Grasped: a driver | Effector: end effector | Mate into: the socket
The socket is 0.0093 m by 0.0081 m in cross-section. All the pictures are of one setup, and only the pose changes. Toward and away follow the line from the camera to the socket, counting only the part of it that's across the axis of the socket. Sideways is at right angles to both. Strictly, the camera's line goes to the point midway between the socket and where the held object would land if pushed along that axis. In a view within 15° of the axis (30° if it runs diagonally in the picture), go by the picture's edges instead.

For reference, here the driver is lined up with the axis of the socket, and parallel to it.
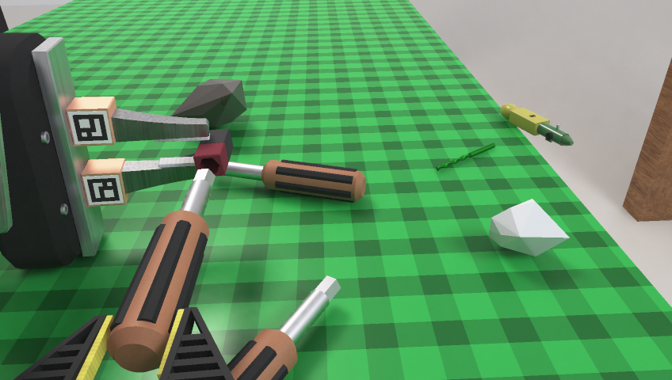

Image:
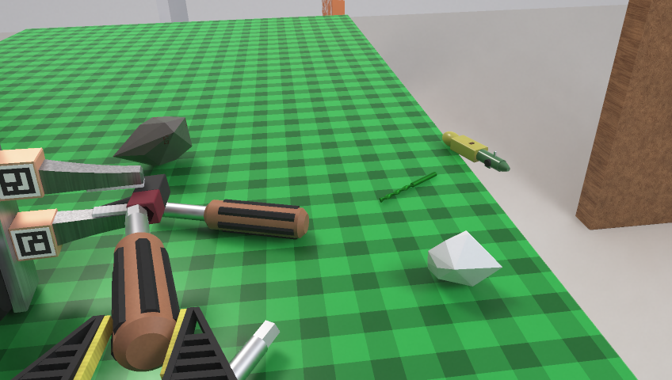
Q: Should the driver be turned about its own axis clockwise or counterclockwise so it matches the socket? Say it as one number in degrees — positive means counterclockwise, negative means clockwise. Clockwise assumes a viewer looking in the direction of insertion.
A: -4
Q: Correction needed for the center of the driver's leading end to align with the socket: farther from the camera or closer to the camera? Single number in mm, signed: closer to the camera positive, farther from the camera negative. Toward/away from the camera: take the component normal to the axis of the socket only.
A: -2.2
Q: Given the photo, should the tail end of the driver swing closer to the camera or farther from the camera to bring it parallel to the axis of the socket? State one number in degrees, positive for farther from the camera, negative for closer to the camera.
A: 14
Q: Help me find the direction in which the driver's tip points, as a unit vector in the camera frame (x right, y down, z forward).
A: [-0.39, -0.32, 0.87]

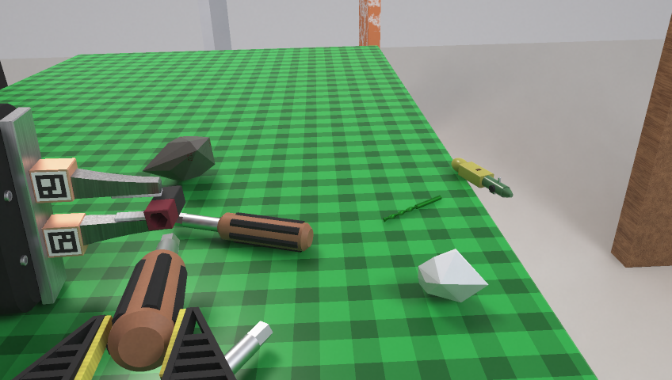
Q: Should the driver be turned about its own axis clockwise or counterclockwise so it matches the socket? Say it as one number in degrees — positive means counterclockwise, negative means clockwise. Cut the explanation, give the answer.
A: 0
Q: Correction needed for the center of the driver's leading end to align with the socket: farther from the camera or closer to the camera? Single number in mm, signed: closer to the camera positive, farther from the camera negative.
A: -9.3
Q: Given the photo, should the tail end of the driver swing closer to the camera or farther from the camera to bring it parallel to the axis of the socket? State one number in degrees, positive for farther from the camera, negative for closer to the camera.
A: 19
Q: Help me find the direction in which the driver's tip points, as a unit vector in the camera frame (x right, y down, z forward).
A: [-0.25, -0.16, 0.96]

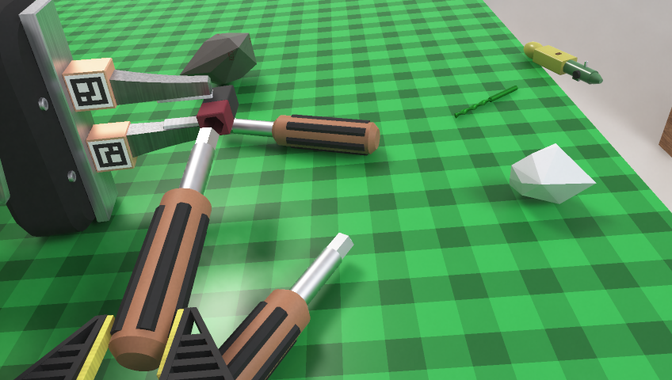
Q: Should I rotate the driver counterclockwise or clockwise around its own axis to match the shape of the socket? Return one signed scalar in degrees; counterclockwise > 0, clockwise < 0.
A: 4
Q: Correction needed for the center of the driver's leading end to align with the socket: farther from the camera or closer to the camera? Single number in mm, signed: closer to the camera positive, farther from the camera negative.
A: -3.3
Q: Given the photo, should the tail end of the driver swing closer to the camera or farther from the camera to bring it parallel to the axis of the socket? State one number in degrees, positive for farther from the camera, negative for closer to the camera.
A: -9
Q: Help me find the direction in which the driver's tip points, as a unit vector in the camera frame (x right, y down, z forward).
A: [0.01, -0.70, 0.71]

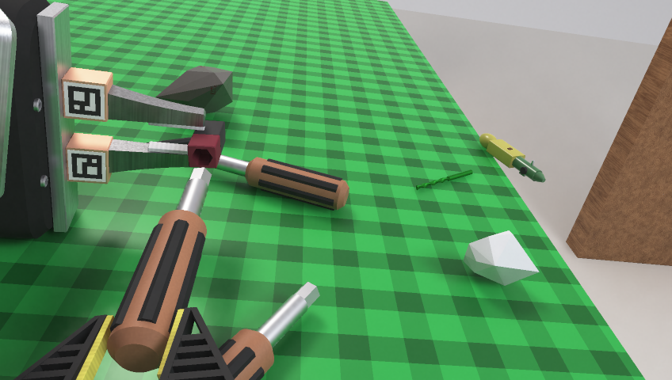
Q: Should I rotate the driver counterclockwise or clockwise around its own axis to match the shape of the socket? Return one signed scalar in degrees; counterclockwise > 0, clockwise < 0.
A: -9
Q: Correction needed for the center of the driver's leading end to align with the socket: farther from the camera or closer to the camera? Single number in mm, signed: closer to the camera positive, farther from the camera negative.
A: 3.4
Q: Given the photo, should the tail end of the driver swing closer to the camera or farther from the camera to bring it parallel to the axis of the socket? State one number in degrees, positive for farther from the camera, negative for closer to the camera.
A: 0
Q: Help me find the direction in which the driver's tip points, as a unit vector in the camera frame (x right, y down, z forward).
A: [-0.06, -0.51, 0.86]

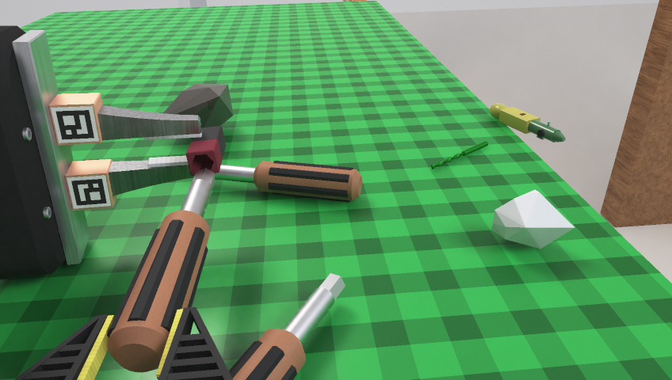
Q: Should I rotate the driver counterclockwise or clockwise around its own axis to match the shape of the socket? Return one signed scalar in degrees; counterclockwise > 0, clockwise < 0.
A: -19
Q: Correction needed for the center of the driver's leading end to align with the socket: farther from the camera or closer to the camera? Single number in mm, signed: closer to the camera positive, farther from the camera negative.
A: 5.3
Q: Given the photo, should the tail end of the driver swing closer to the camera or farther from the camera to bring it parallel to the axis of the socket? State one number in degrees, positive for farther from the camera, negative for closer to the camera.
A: -3
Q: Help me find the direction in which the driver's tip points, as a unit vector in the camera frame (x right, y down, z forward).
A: [-0.04, -0.51, 0.86]

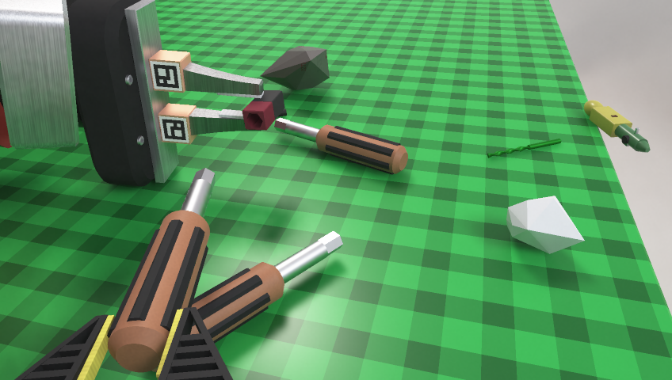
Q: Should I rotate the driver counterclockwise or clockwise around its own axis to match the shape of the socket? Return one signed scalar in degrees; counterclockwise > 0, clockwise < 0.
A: -20
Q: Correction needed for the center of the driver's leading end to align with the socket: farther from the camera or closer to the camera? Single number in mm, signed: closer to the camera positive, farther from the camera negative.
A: 1.5
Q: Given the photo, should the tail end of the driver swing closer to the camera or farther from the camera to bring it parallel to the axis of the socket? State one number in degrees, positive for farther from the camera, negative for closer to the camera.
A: 14
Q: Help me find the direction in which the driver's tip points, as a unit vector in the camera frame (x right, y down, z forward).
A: [-0.04, -0.51, 0.86]

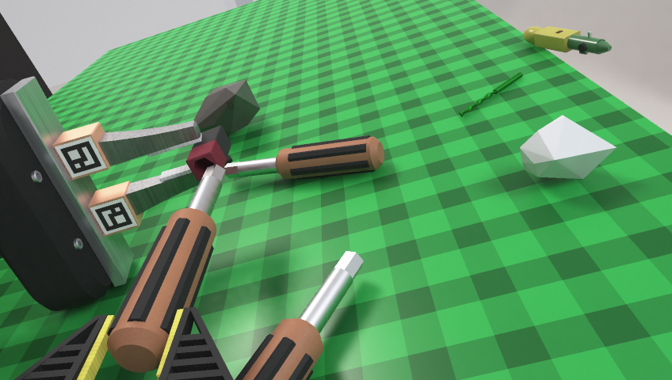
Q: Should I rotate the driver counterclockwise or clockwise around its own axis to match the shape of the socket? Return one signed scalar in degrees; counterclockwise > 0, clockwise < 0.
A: -2
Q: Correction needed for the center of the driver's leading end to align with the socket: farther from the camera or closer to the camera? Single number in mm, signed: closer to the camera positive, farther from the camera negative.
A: 0.2
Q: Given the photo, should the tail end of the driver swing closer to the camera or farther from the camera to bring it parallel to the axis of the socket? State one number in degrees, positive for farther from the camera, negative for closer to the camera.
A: -2
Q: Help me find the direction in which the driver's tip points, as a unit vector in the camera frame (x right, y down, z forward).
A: [0.02, -0.52, 0.85]
